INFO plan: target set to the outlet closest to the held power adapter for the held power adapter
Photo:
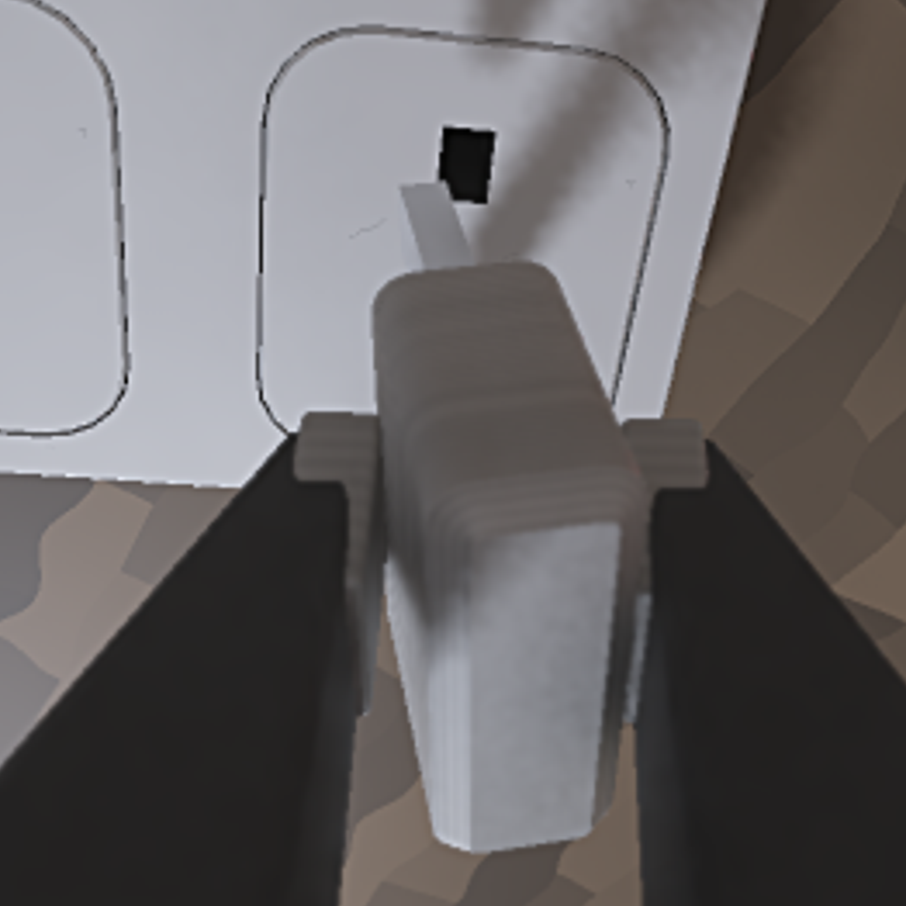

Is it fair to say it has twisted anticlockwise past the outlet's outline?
Yes

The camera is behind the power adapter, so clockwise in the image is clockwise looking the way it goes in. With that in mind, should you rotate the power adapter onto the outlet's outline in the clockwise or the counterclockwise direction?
Rotate it in the clockwise direction.

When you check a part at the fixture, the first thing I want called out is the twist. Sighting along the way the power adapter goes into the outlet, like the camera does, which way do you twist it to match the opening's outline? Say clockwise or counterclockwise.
clockwise

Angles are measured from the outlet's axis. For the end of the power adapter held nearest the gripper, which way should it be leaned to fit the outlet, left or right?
left

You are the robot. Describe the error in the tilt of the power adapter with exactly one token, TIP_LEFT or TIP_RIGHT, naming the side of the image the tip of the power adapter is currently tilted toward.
TIP_LEFT

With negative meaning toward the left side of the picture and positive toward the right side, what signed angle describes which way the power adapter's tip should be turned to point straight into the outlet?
+8.5°

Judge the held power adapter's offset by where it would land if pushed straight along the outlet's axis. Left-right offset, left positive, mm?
2.8 mm

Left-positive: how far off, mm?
2.8 mm

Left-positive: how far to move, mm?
-2.8 mm

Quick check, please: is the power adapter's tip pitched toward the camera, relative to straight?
Yes
